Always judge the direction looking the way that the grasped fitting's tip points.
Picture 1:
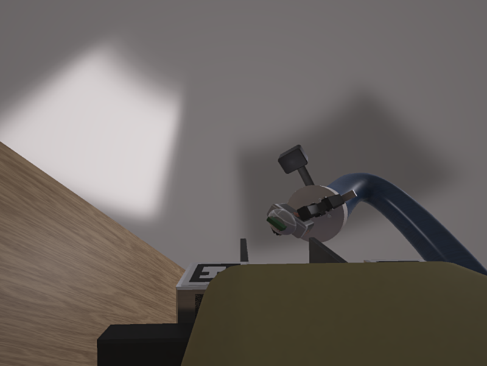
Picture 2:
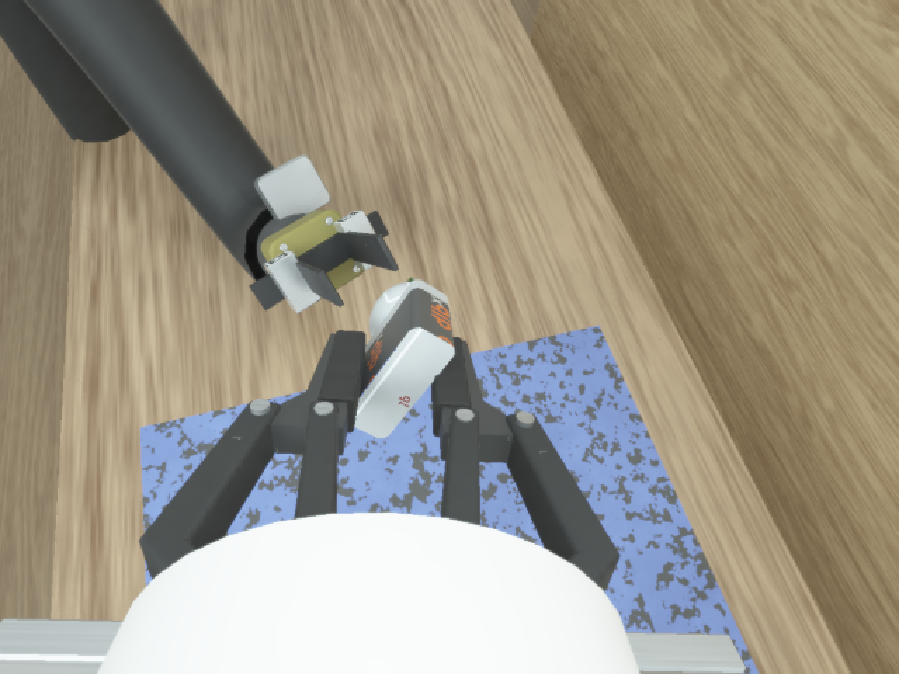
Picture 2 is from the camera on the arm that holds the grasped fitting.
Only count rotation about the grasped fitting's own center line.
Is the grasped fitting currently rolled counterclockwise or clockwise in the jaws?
Clockwise
